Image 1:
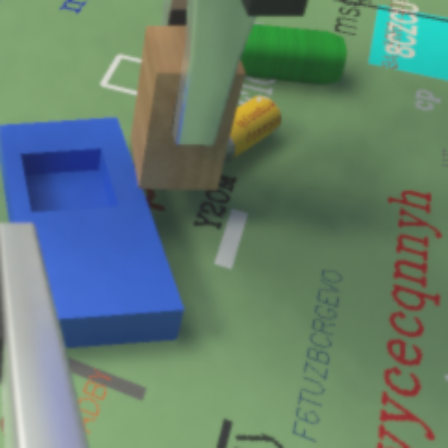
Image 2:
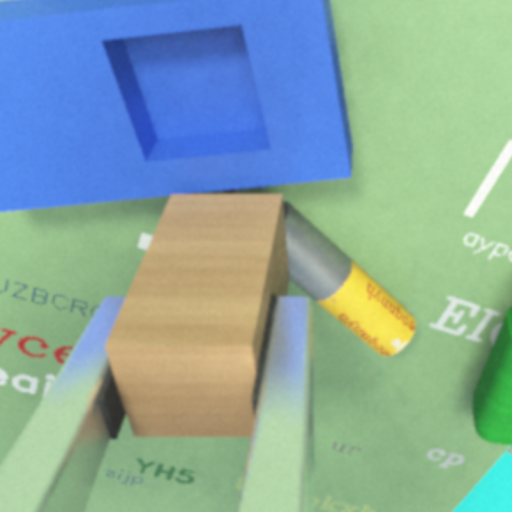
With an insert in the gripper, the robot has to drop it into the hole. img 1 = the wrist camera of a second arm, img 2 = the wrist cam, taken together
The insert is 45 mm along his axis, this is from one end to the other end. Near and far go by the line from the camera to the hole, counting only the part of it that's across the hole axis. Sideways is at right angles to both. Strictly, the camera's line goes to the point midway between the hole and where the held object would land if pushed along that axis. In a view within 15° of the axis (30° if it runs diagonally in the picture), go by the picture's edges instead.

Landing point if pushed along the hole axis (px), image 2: x=235, y=230
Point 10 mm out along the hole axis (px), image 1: x=69, y=156
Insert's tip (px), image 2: x=233, y=238
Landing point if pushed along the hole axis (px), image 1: x=170, y=169
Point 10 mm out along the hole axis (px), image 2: x=179, y=120
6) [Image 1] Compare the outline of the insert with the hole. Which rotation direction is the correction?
Counterclockwise
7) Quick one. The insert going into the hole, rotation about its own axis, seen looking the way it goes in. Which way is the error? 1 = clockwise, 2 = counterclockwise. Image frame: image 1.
1
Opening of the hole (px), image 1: x=67, y=178
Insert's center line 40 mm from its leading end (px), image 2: x=195, y=372
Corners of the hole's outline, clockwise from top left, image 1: x=20, y=153, x=101, y=148, x=118, y=206, x=31, y=212
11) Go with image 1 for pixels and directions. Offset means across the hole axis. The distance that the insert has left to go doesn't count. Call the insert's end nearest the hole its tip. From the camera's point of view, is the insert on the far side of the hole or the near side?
The far side
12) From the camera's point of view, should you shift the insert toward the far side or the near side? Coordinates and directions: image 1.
The near side
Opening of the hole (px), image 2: x=190, y=97
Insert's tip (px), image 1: x=172, y=163
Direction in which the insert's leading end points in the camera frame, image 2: [-0.01, -0.58, 0.82]
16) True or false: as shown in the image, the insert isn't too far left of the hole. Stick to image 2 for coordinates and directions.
True
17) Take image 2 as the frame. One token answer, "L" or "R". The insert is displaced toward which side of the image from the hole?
R
